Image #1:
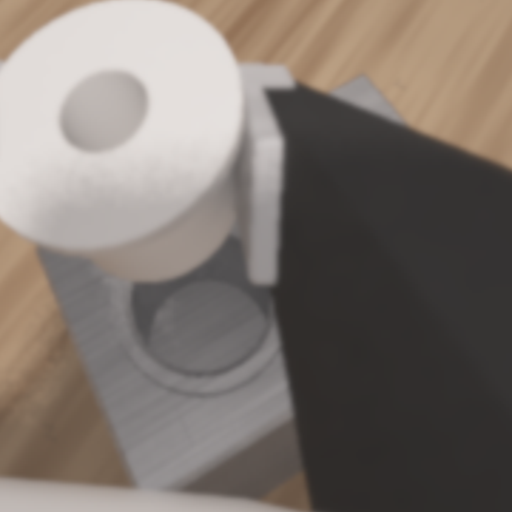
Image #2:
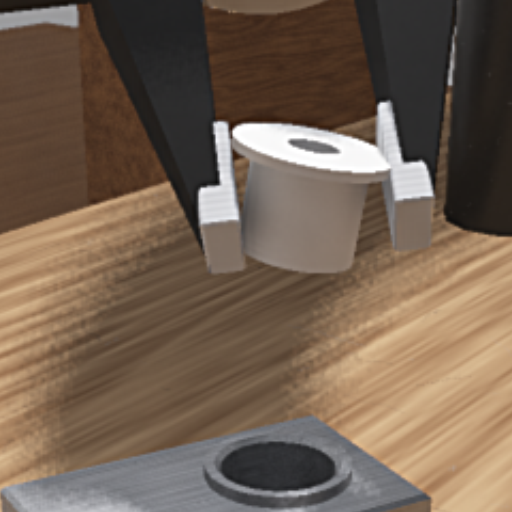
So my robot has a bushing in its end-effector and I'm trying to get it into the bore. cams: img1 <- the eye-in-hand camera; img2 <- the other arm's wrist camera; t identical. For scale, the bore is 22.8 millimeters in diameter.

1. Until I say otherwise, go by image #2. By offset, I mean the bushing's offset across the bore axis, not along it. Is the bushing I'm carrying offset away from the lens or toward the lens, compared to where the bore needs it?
It's offset away from the lens.

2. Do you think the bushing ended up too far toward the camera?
No

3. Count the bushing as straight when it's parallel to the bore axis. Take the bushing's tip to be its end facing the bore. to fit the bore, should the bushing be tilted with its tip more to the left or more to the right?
right

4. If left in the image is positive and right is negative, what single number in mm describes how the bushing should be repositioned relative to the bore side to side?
+2.5 mm

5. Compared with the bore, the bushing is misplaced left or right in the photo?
Right
